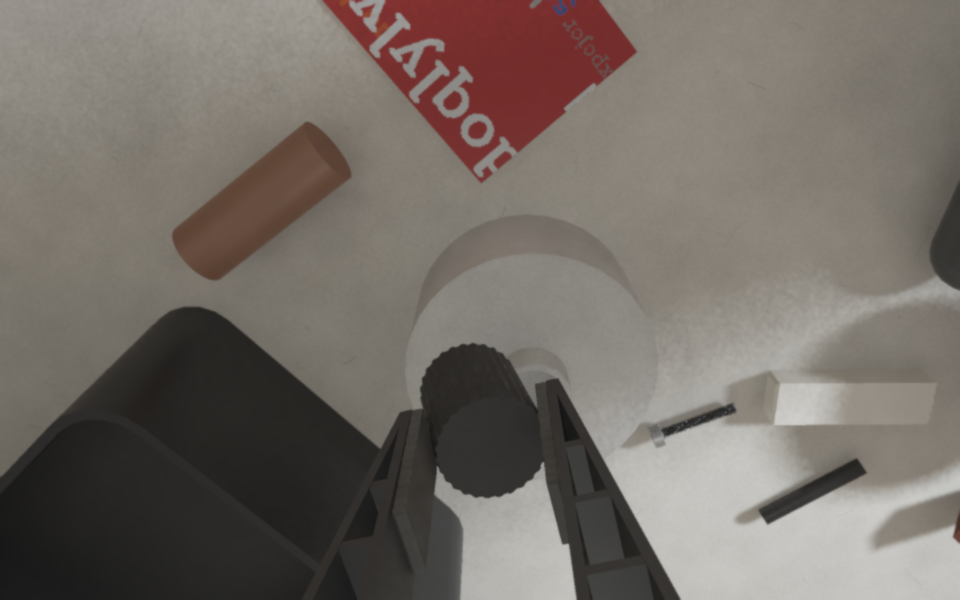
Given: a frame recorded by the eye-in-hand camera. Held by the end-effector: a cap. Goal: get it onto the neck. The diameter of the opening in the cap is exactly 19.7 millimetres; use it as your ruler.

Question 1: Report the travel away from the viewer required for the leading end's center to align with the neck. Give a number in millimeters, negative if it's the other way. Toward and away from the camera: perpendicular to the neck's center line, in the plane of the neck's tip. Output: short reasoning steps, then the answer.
Leading end at (469, 388), neck at (533, 398)
Gap along the axis ≈ 4.1 mm
Pushed straight on, it lands at (469, 380)
Its miss has a component of 19.5 px toward the viewer
Scale that way ≈ 3.68 px/mm
Offset = 19.5 / 3.68 = 5.3 mm
Final answer: +5.3

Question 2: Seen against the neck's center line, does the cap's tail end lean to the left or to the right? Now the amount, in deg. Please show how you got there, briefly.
Leading end at (469, 388)
20 mm back along its center line: (485, 429)
If it were straight, that would be at (466, 434)
The difference has a component of 18.7 px to the right
At about 4.75 px/mm, that's 18.7 / 4.75 = 3.9 mm
Its tail end leans asin(3.9 / 20) = 11° that way, so its leading end points to the left
Final answer: Right, 11°

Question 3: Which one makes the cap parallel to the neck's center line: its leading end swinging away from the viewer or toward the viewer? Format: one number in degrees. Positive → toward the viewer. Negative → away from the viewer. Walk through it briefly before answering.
Leading end at (469, 388)
20 mm back along its center line: (485, 429)
If it were straight, that would be at (466, 434)
The difference has a component of 3.2 px toward the viewer
At about 4.12 px/mm, that's 3.2 / 4.12 = 0.8 mm
Its tail end leans asin(0.8 / 20) = 2° that way, so its leading end points away from the viewer
Final answer: +2

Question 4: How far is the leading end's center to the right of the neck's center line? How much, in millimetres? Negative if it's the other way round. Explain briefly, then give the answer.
Leading end at (469, 388), neck at (533, 398)
Gap along the axis ≈ 4.1 mm
Pushed straight on, it lands at (469, 380)
Its miss has a component of 63.9 px to the left
Scale that way ≈ 4.16 px/mm
Offset = 63.9 / 4.16 = 15.4 mm
Final answer: -15.4
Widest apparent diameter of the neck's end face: 76 px
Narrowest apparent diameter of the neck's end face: 66 px
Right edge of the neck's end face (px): (571, 397)
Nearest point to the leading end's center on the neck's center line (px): (534, 406)
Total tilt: 12°
